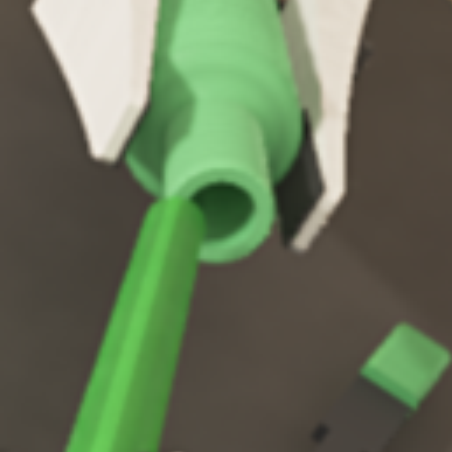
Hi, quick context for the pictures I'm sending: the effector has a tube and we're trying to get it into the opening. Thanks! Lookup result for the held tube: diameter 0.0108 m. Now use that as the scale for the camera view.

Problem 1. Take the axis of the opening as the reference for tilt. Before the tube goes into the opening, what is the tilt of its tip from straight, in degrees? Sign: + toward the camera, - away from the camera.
-9.0°
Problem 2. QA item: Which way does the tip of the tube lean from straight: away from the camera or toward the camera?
The tip leans 9.0° away from the camera.
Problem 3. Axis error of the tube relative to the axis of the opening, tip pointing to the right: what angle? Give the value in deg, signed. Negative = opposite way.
5.7
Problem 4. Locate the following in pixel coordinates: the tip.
(175, 225)
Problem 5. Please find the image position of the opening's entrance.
(219, 215)
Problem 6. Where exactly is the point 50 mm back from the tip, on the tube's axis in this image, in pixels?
(144, 337)
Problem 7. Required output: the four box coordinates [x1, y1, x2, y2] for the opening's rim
[182, 181, 257, 248]
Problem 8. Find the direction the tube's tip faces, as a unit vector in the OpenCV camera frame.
[0.15, -0.49, 0.86]
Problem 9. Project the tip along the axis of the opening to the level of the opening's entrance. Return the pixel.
(174, 208)
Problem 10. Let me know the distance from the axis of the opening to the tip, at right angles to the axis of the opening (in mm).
8.5 mm
